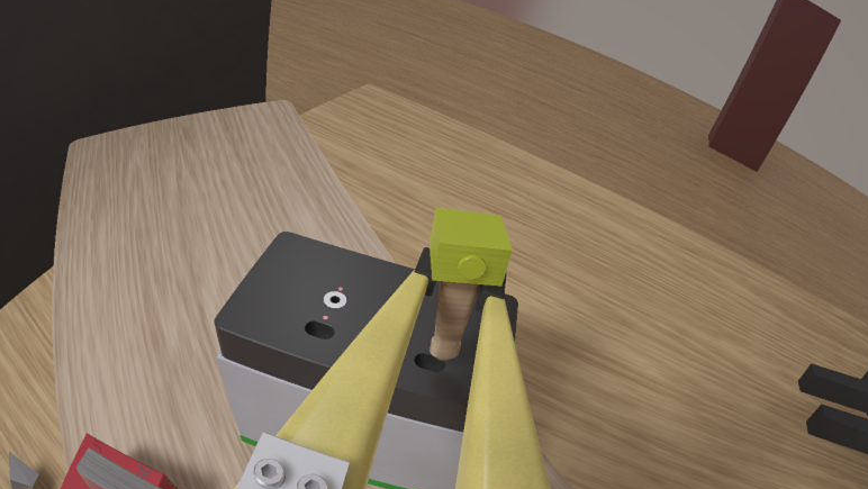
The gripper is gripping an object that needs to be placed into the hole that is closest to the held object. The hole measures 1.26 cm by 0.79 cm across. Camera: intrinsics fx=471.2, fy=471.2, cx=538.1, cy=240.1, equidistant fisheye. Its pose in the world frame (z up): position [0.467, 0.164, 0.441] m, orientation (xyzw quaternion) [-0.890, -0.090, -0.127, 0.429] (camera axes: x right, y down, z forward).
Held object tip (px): [443, 357]
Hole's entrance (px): [429, 362]
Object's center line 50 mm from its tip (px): [466, 254]
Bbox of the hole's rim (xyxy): [414, 353, 445, 371]
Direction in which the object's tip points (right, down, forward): [-0.27, 0.82, 0.50]
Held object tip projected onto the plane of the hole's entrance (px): [440, 365]
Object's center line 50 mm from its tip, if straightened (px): [470, 259]
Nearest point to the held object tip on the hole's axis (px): [431, 353]
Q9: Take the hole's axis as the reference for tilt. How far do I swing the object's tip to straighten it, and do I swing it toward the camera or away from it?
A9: 3°, away from the camera
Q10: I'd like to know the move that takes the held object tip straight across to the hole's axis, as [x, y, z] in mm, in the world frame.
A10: [-4.5, 0.3, 0.0]
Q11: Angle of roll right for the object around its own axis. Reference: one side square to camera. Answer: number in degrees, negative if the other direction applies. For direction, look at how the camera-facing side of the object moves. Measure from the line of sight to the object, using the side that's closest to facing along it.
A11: +14
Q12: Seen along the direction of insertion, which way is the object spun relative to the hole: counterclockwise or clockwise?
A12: It's spun counterclockwise.
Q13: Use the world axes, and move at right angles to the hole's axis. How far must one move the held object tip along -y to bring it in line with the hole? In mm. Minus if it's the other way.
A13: -0.3
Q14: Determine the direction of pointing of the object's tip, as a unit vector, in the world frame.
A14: [0.03, -0.12, -0.99]
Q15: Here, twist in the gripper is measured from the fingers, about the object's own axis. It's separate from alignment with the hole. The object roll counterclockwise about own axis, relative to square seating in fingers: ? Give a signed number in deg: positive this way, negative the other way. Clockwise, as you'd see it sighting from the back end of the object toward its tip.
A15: +14
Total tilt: 3 deg
